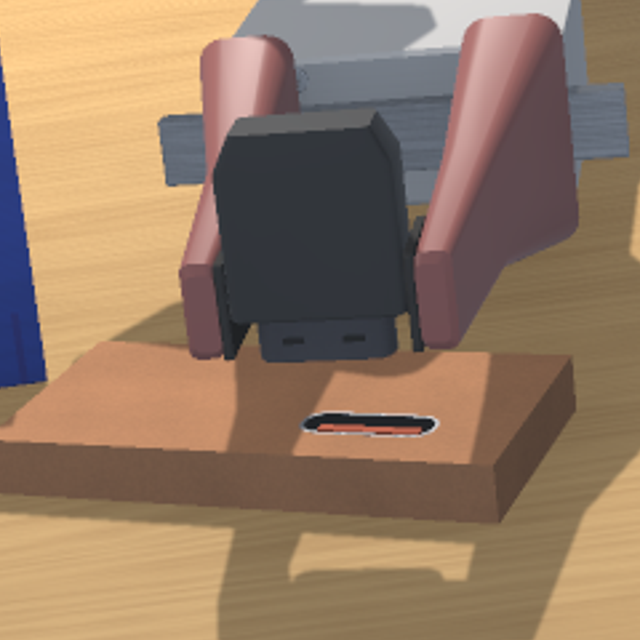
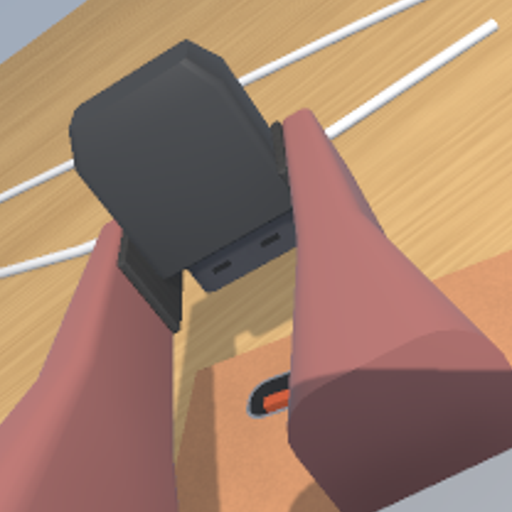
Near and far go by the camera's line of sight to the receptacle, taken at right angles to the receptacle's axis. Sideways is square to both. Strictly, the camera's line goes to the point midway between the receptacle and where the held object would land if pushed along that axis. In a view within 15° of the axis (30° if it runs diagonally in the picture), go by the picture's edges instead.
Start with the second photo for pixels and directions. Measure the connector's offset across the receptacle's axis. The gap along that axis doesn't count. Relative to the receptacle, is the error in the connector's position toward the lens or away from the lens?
Away from the lens
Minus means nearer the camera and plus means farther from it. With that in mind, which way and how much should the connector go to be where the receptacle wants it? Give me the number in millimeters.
-12.8 mm
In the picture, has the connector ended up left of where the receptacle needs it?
No
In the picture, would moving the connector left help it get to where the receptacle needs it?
Yes
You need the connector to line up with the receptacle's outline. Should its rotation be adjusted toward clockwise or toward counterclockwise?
It should be adjusted toward clockwise.
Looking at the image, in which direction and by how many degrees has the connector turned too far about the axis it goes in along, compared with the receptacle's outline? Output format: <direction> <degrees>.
counterclockwise 11.1
